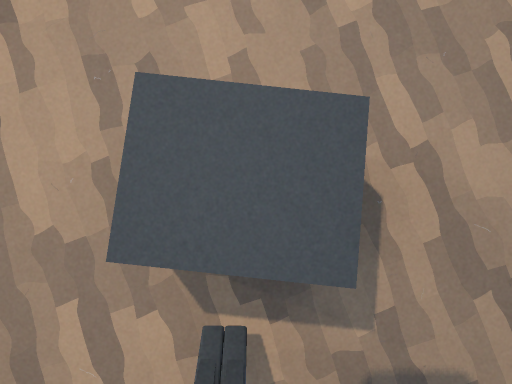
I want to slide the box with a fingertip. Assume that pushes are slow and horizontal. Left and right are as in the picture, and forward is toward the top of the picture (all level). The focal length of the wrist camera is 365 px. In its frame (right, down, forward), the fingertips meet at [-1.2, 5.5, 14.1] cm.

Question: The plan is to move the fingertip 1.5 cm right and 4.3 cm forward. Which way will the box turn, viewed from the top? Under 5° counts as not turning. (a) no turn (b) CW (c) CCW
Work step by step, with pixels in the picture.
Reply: The push goes from [225, 332] to [264, 222].
In the picture, it goes mostly up.
The center of mass is at [244, 189]. Projected to the push's height, it's at [245, 194].
The push's line passes right of the center of mass.
Pushing up, right of the center of mass, turns it counterclockwise.
Answer: c

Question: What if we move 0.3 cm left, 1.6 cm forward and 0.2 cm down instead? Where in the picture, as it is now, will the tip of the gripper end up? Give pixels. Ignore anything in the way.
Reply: [217, 288]

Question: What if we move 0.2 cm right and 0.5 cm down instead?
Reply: [230, 329]

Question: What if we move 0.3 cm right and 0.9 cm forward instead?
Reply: [231, 309]

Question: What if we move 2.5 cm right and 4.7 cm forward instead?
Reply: [287, 211]
